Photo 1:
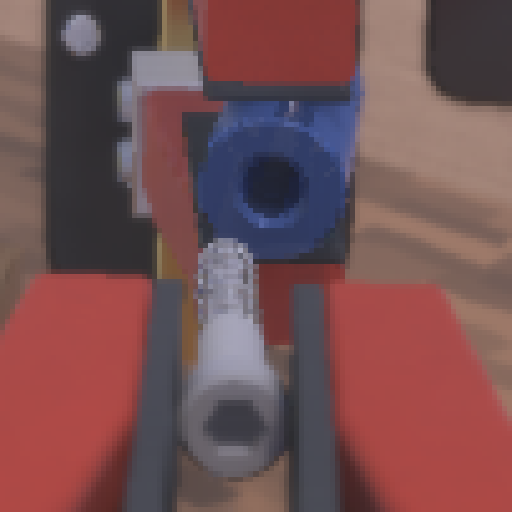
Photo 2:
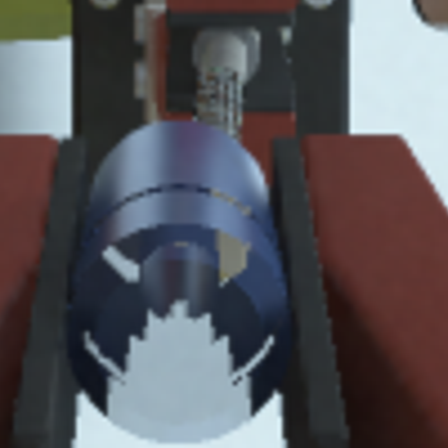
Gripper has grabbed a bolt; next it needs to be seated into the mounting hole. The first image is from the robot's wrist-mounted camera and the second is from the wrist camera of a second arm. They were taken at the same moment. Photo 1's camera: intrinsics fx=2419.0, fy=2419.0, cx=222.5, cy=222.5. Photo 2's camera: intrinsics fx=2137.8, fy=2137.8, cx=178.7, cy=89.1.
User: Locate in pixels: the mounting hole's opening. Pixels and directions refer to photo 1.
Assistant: (270, 191)
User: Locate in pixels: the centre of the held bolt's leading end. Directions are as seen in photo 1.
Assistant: (225, 267)
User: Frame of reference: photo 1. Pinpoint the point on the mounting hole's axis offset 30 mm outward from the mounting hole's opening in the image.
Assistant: (234, 319)
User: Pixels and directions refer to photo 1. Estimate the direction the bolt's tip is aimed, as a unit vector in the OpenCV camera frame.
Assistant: [-0.01, -0.25, 0.97]
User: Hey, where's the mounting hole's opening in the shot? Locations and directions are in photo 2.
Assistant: (179, 206)
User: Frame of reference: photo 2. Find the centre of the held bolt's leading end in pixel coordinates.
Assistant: (213, 146)
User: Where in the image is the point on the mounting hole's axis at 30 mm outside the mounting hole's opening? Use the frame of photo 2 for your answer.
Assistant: (179, 128)
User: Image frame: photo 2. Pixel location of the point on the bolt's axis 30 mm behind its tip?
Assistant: (226, 52)
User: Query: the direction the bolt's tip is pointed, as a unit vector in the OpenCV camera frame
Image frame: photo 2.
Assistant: [-0.06, 0.26, -0.96]
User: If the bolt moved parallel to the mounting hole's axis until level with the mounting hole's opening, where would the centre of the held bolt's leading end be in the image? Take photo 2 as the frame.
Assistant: (219, 220)
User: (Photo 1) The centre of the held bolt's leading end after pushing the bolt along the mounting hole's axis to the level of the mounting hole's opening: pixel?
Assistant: (259, 157)
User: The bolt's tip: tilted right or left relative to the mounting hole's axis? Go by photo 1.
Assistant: left
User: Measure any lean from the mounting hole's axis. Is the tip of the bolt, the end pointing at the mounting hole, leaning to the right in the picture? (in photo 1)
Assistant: No
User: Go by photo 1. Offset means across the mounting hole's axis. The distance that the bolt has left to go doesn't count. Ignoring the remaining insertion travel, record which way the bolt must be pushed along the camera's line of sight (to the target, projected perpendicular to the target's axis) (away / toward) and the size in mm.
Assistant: Away, 2.4 mm
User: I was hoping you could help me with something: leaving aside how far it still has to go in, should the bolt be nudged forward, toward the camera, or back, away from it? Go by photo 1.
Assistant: back
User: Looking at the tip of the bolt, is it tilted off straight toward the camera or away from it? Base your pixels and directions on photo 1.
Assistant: Away
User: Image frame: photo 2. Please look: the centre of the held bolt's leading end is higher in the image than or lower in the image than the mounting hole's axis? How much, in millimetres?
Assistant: lower, 0.9 mm
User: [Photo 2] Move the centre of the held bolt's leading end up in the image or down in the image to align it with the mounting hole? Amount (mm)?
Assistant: up, 0.9 mm
